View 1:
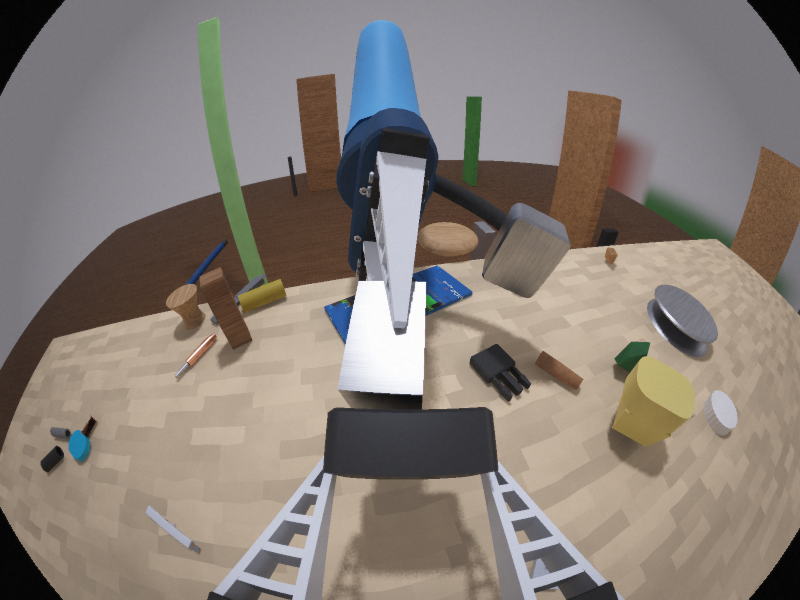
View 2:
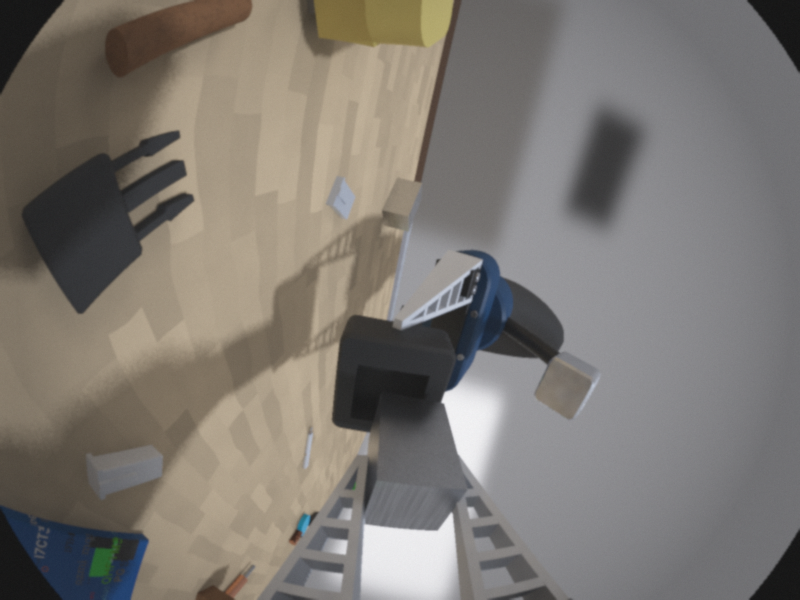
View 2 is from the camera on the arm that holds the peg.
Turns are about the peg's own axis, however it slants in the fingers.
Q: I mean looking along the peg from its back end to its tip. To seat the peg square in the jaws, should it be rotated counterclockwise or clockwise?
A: counterclockwise

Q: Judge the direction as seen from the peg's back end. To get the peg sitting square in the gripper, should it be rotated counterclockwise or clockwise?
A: counterclockwise

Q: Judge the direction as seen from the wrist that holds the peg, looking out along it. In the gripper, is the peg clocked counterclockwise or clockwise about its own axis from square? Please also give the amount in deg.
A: 14° clockwise
